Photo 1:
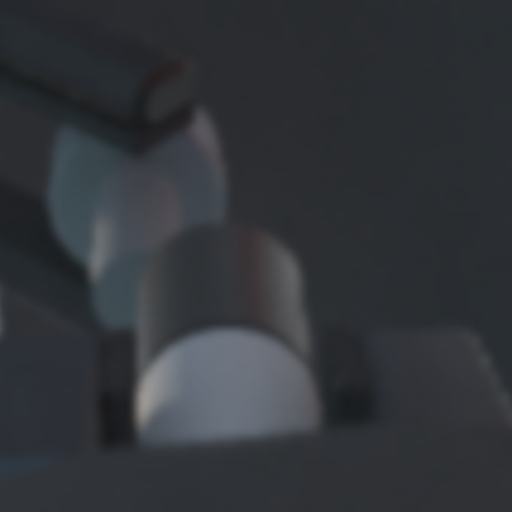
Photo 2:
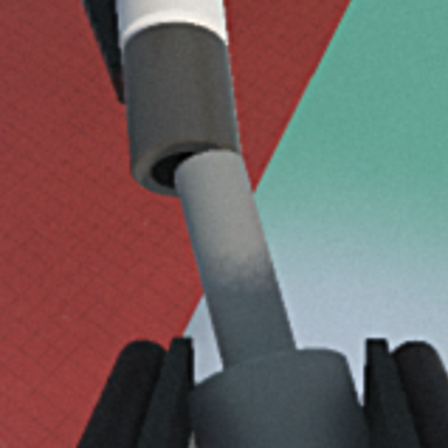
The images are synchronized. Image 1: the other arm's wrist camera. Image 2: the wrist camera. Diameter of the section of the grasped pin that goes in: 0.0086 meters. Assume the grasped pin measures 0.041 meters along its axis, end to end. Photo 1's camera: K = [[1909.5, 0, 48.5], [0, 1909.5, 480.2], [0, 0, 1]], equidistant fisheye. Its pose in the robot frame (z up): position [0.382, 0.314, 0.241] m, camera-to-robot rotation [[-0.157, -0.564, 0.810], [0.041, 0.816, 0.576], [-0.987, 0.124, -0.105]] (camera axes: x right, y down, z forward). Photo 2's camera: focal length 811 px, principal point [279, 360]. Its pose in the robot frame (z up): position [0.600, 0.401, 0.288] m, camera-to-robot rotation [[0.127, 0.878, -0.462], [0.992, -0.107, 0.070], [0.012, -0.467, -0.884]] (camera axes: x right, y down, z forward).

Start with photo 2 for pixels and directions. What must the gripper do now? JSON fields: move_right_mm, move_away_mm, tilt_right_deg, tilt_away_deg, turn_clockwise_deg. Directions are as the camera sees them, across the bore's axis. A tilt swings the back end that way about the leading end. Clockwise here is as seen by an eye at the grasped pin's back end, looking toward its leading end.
{"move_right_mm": -2.8, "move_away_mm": 7.4, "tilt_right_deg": -8, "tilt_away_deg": 0, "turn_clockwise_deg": 0}
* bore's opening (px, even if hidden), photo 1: [219, 291]
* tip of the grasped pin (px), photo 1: [138, 295]
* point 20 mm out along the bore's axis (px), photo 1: [212, 192]
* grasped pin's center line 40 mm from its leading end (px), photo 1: [137, 163]
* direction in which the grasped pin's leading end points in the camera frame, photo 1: [-0.04, 0.46, -0.89]
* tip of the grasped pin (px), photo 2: [209, 170]
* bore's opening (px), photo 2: [187, 171]
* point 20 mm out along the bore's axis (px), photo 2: [201, 315]
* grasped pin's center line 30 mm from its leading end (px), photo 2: [272, 405]
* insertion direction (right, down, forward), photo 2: [-0.12, -0.95, 0.28]
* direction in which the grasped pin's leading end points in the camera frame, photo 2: [-0.26, -0.93, 0.27]
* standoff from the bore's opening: 4 mm
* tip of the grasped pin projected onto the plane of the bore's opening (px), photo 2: [205, 138]
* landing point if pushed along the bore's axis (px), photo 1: [138, 318]

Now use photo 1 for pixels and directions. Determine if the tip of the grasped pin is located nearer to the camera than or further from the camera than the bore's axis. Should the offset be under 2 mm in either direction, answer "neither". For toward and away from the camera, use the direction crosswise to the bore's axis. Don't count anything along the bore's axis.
further

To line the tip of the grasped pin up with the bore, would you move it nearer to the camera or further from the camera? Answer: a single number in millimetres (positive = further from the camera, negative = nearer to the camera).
-3
